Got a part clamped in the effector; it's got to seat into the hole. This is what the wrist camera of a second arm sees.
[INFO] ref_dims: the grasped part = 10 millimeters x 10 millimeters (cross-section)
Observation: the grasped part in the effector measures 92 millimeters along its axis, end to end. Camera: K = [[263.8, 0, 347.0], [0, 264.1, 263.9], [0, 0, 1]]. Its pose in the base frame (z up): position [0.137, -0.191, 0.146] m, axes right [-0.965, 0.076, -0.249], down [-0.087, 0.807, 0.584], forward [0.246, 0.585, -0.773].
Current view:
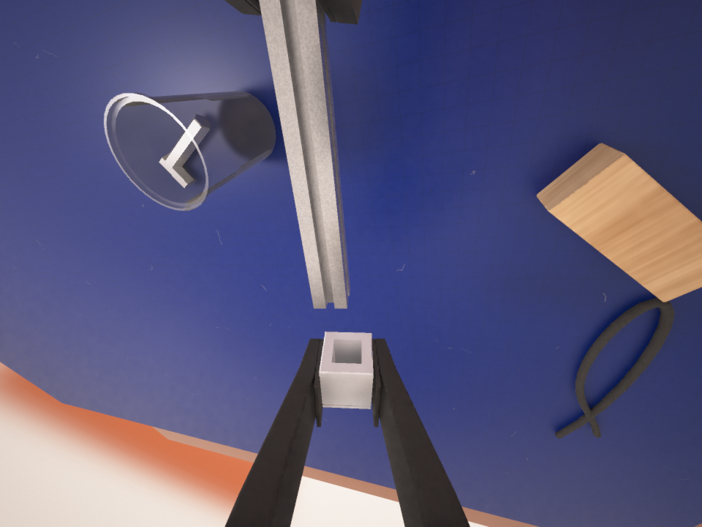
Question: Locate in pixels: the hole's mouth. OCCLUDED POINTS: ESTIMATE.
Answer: (347, 350)
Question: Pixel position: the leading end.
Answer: (332, 298)
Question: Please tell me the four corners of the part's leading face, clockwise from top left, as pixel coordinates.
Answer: (320, 289), (350, 289), (347, 308), (313, 308)
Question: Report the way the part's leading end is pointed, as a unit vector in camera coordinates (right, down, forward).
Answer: [0.08, 0.88, 0.47]
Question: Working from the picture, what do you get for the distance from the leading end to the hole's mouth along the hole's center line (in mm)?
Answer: 30.9
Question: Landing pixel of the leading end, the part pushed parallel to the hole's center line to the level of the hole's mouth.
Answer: (336, 361)
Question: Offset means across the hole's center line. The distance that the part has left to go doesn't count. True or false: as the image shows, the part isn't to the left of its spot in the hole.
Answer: False
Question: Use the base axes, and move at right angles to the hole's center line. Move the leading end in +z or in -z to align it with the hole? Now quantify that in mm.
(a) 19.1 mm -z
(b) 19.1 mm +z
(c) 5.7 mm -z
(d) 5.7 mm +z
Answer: c
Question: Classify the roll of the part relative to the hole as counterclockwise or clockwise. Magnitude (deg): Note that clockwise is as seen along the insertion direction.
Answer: 3 degrees clockwise
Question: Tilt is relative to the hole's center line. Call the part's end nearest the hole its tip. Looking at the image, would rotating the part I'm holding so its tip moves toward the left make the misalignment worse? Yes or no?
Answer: No
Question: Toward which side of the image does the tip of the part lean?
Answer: Right
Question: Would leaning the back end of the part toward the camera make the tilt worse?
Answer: No
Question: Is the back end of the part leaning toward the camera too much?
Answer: No
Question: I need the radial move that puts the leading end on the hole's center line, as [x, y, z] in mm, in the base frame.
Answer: [-2.9, 0.5, -5.7]
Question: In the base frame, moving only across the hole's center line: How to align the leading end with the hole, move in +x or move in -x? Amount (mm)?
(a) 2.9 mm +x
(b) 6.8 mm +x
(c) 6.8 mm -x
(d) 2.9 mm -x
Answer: d
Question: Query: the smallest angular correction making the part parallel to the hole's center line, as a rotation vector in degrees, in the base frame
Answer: [-4, 1, -5]
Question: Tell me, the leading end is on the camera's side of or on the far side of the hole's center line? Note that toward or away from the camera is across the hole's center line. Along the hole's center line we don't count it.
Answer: camera's side
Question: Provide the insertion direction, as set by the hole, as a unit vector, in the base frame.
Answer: [0.06, 1.00, 0.06]
